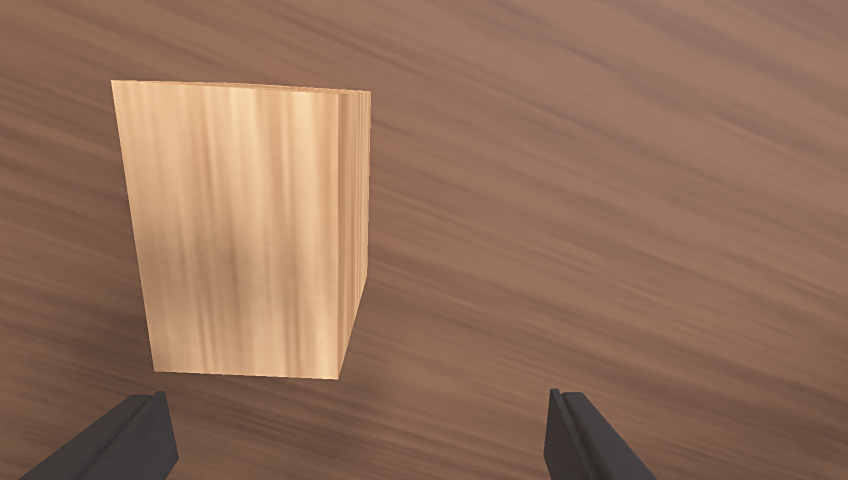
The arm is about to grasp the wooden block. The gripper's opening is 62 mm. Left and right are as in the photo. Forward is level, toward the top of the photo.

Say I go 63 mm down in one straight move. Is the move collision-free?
No.
